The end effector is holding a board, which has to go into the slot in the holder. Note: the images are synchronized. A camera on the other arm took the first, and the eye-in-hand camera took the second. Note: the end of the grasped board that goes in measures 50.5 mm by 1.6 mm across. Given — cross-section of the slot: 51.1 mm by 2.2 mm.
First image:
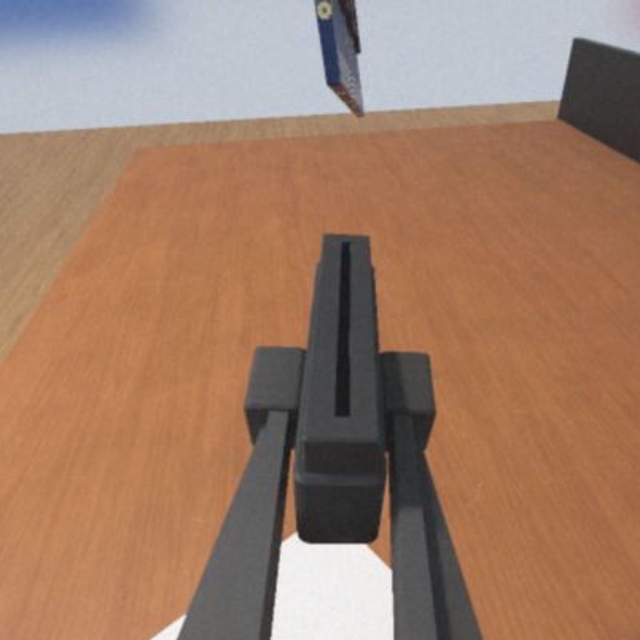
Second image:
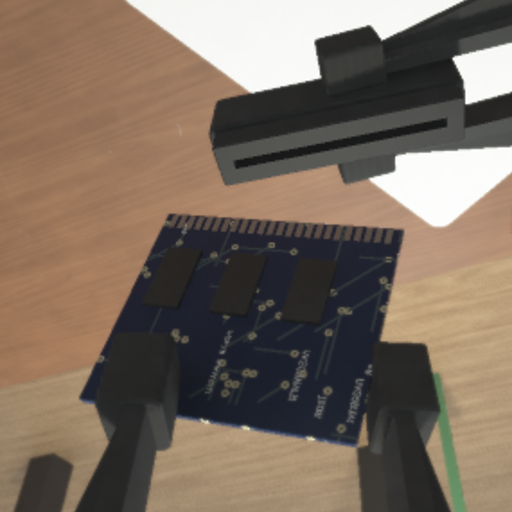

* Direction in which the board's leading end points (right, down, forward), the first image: [0.12, 0.90, 0.42]
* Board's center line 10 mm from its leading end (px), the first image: (341, 28)
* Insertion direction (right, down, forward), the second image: [-0.04, -0.75, 0.66]
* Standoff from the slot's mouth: 28.6 mm
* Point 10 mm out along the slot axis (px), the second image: (340, 165)
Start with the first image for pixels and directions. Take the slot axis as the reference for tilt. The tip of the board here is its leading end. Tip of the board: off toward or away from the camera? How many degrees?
Toward, 17.9°
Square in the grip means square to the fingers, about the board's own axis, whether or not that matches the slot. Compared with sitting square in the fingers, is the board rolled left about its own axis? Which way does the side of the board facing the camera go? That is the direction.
No
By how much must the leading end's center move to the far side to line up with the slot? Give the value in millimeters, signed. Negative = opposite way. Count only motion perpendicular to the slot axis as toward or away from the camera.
-13.3
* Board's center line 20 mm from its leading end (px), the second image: (252, 302)
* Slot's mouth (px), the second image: (338, 144)
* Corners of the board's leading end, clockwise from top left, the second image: (171, 213), (400, 228), (401, 234), (174, 218)
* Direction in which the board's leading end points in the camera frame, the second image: [0.23, -0.86, 0.45]
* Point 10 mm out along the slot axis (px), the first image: (346, 257)
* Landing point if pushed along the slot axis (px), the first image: (345, 271)
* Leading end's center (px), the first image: (351, 106)
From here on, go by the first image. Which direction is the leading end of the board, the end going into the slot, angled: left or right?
right
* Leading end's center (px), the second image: (281, 223)
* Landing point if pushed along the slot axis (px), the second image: (283, 155)
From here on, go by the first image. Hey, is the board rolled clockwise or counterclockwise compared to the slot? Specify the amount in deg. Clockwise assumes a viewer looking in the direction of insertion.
3.1° clockwise
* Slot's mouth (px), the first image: (344, 310)
